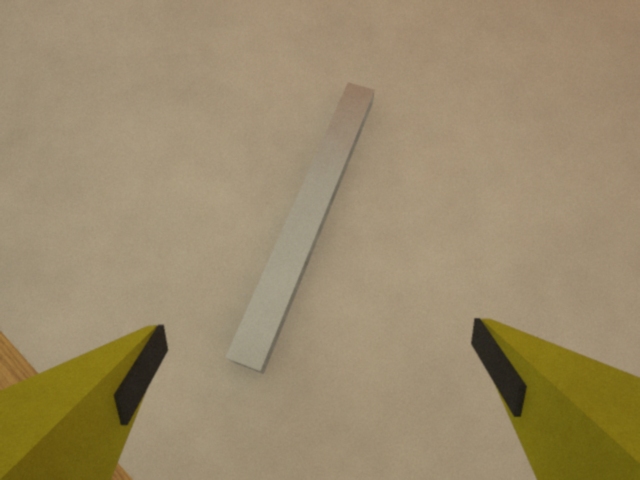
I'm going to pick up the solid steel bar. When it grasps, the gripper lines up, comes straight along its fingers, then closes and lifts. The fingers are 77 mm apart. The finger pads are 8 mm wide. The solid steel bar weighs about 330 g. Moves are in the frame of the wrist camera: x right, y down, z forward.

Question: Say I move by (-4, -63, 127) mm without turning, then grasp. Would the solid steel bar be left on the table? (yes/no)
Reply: yes

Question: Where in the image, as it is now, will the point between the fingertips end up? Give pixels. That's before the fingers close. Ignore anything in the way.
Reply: (312, 169)

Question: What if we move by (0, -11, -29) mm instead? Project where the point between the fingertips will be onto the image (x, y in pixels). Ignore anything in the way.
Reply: (319, 311)

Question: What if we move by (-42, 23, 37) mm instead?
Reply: (195, 375)
